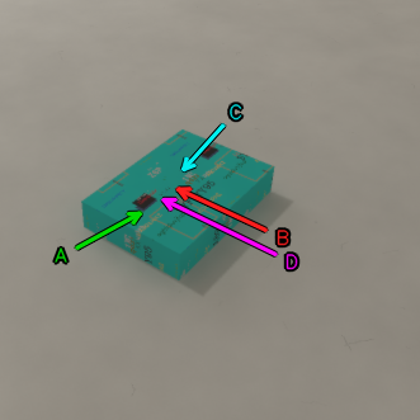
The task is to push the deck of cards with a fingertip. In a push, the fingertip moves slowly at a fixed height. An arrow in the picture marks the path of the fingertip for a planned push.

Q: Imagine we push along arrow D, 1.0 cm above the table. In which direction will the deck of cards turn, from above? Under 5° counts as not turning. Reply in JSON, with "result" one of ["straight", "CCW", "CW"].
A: {"result": "CW"}
